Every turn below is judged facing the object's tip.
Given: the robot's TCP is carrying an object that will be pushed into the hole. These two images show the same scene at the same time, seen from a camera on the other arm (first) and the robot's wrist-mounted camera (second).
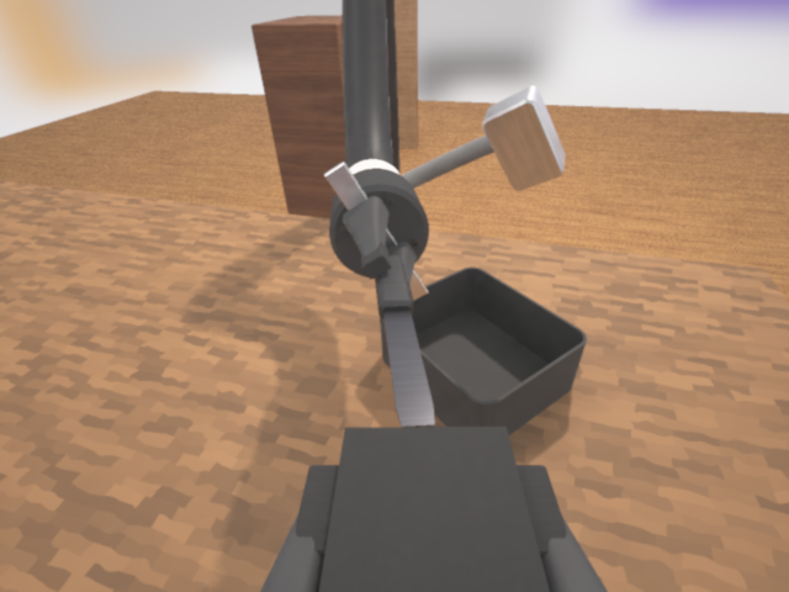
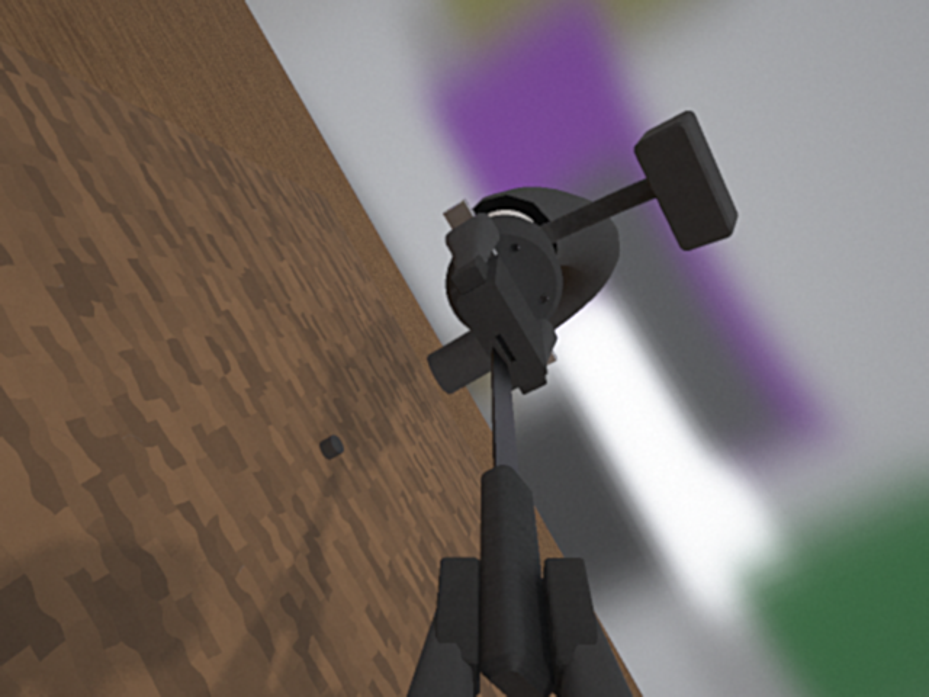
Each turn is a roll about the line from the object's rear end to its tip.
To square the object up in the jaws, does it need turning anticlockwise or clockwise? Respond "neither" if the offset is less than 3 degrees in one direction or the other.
anticlockwise
